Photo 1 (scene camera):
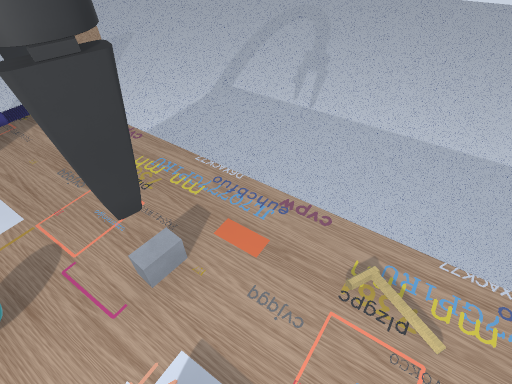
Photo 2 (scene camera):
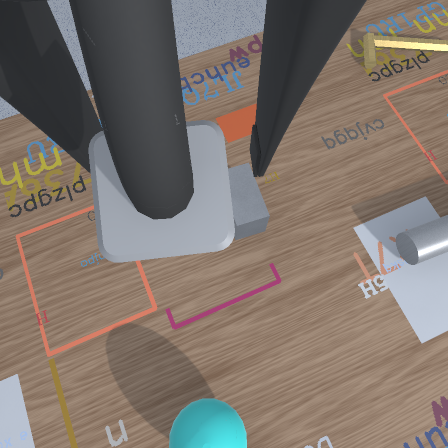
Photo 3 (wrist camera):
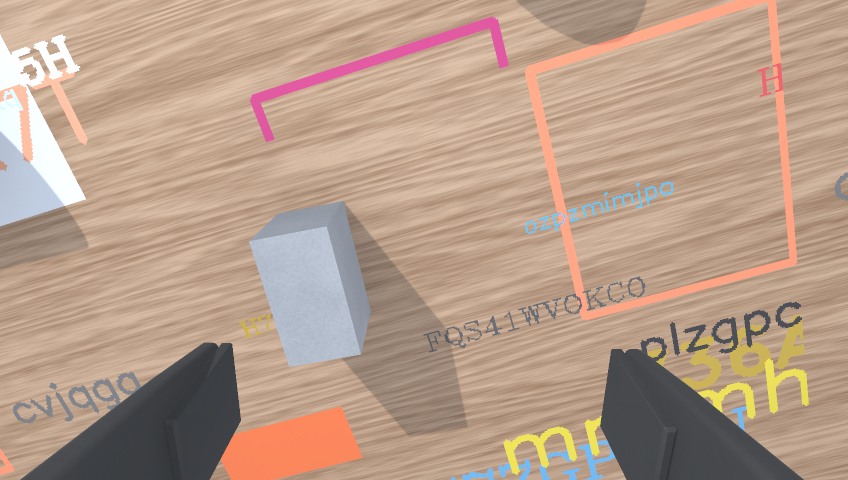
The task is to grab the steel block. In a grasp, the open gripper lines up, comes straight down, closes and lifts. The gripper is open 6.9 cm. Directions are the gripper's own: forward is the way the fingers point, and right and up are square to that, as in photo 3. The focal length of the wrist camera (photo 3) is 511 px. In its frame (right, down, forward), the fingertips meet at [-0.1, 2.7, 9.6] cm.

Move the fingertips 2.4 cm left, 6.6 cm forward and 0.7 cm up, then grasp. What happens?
It's held firmly, and lifts cleanly.

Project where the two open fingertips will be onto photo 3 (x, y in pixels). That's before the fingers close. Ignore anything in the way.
[231, 238] and [456, 241]

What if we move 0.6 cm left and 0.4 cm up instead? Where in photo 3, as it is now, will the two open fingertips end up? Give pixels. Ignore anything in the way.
[205, 363] and [577, 368]
